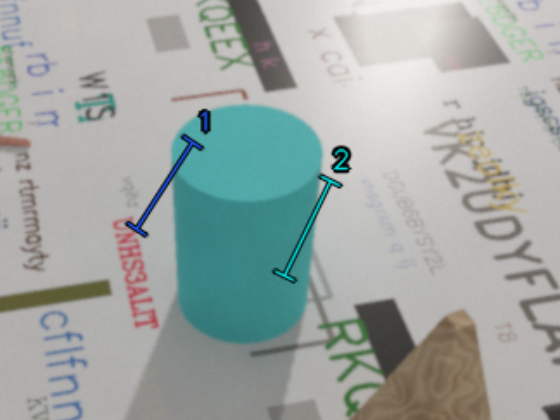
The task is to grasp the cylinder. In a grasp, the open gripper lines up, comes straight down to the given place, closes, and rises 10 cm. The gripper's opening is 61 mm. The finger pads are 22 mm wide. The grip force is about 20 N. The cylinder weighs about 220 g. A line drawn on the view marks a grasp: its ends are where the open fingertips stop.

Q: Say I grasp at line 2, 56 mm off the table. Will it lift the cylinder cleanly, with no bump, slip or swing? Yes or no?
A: No
